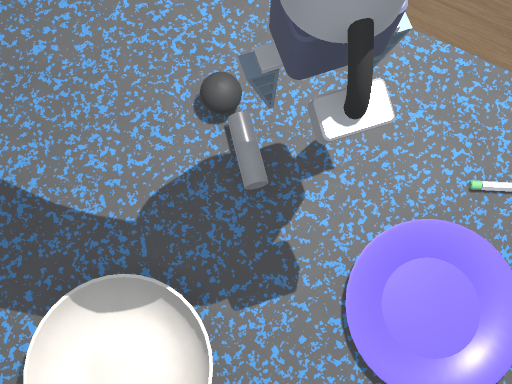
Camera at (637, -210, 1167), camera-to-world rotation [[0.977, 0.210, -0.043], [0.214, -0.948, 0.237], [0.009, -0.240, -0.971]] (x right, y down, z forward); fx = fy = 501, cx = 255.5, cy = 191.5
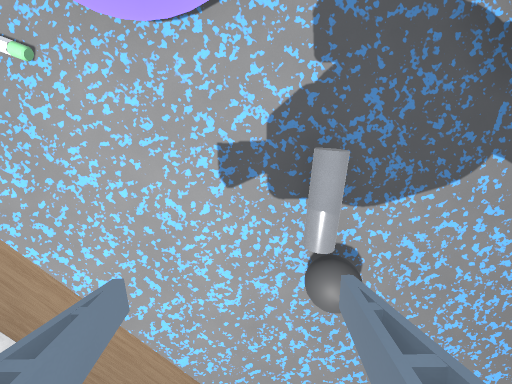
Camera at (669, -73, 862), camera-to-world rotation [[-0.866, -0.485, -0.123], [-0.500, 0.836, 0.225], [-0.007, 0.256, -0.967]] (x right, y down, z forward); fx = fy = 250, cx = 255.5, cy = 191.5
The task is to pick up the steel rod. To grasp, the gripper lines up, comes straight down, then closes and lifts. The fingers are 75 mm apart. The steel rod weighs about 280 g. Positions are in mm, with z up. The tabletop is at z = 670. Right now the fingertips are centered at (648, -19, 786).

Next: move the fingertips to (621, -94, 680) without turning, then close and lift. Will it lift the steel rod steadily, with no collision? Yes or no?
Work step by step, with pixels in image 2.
Open fingertips: (278, 135) and (385, 132)
Their height above the table: 10 mm
Way in: clear.
Between the pads: nothing. They close 3 mm to the side of it.
Answer: No
